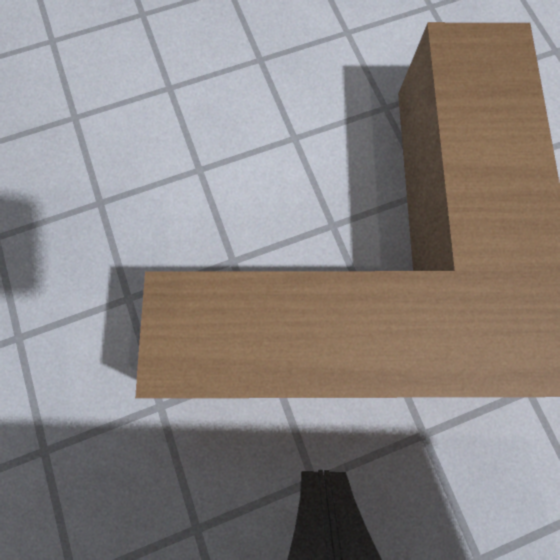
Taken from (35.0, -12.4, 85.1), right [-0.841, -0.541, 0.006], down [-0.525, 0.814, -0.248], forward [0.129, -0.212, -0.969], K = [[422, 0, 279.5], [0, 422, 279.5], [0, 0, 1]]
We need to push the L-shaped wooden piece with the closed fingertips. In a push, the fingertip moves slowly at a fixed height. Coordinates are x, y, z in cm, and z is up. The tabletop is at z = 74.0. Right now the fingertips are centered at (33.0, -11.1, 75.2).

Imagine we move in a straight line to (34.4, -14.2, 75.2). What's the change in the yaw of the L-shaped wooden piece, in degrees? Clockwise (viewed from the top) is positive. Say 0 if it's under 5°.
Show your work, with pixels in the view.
The push goes from (321, 495) to (339, 338).
In the view, it goes mostly up.
The center of mass is at (404, 262).
The push's line passes left of the center of mass.
Pushing up, left of the center of mass, turns it clockwise.
Answer: 8
